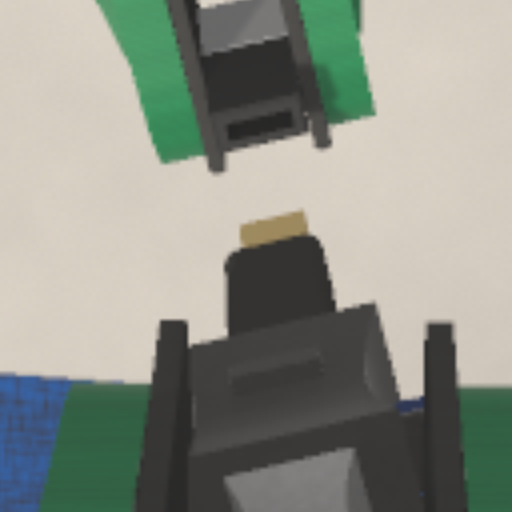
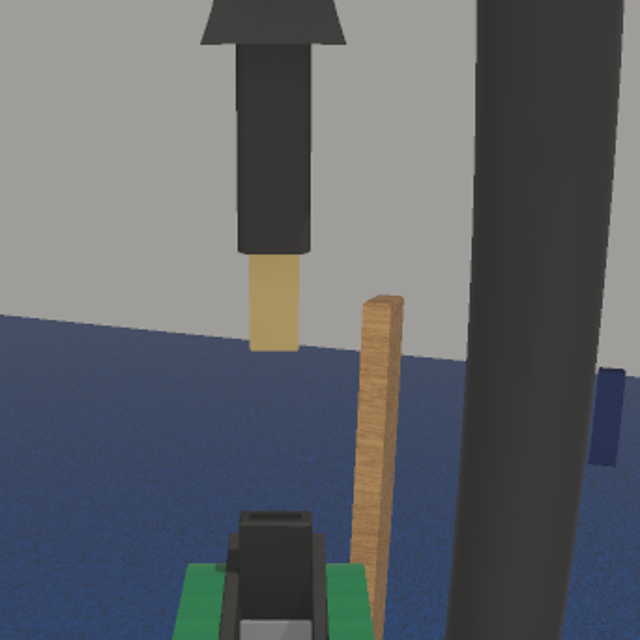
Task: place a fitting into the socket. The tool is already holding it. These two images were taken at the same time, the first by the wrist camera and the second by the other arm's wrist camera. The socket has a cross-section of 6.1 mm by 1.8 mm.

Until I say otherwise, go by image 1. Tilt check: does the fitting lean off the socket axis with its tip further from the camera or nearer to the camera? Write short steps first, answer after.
If it were straight, the fitting would be seen about 31° from end-on
It's seen about 21° from end-on
Its back end leans 31 - 21 = 10° nearer to the camera, so its tip points further from the camera
Answer: Further

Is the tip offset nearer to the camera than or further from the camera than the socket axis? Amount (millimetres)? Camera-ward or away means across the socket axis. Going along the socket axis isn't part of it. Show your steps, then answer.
Image 1: tip at (273, 222), socket at (260, 125)
Image 2: tip at (274, 349), socket at (275, 516)
Let g be the gap along the axis, d the offset away from image 1's camera, and s the offset to the right in image 1
s ≈ -0.2 mm
In image 1 it looks 8.1 mm out along the axis: 0.47 g + 0.88 d = 8.1
In image 2 it looks 18.5 mm out along the axis: 0.93 g + 0.37 d + 0.04 s = 18.5
Solving: g = 20.6 mm, d = -1.8 mm
Answer: Nearer, 1.8 mm

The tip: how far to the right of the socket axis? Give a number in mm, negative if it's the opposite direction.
-0.2

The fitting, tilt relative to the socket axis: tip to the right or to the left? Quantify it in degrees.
Right, 1°

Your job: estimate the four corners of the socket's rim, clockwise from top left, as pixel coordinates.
(225, 124), (290, 109), (294, 126), (229, 141)

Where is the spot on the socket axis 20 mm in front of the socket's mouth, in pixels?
(277, 237)

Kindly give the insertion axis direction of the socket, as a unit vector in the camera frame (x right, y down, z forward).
[-0.14, -0.36, 0.92]

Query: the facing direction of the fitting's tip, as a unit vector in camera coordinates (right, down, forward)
[-0.11, -0.20, 0.97]

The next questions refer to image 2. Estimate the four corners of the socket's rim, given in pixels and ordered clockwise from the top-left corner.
(249, 513), (301, 513), (301, 519), (249, 519)

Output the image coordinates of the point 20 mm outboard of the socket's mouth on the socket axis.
(274, 351)

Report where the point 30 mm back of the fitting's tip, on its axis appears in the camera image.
(274, 76)

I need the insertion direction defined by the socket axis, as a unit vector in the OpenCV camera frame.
[0.00, 0.99, 0.17]

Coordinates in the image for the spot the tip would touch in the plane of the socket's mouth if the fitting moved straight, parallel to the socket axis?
(275, 521)

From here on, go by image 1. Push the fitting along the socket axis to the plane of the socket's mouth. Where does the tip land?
(255, 109)

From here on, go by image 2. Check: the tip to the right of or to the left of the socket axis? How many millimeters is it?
0.0 mm

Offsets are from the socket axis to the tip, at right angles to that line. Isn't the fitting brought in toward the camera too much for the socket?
Yes

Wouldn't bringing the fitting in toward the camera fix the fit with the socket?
No
